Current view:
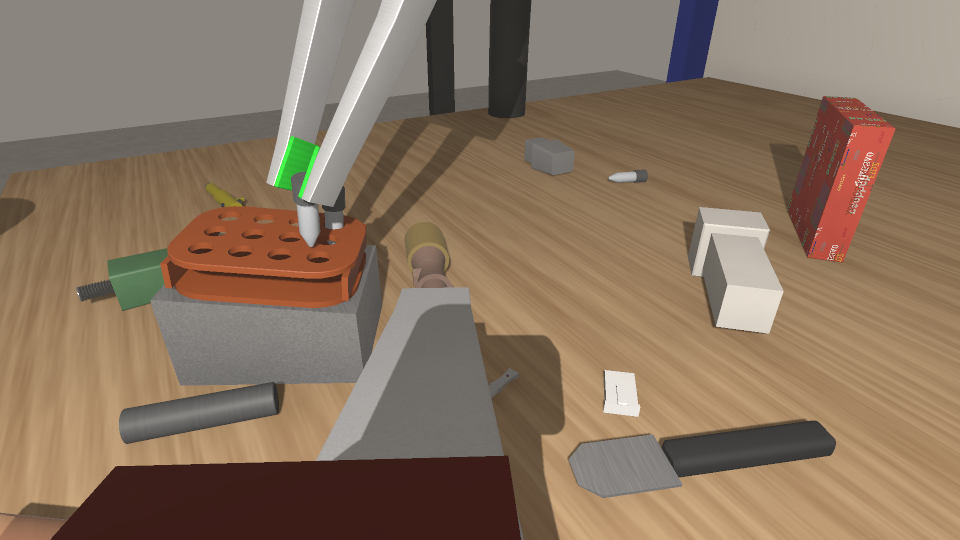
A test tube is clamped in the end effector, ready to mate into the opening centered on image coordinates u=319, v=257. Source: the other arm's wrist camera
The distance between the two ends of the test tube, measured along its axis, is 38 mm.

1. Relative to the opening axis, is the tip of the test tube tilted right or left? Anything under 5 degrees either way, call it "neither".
neither
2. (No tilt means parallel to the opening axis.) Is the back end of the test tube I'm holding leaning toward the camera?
Yes.
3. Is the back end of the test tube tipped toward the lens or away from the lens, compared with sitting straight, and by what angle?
Toward the lens, 9°
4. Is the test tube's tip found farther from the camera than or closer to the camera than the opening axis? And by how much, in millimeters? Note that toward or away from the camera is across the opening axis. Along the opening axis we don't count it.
Farther, 7.5 mm
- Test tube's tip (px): [311, 245]
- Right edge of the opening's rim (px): [331, 256]
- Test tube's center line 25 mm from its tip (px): [307, 202]
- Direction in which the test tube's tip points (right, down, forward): [-0.12, 0.77, 0.63]
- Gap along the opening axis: 2.6 mm
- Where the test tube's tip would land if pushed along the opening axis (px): [311, 250]
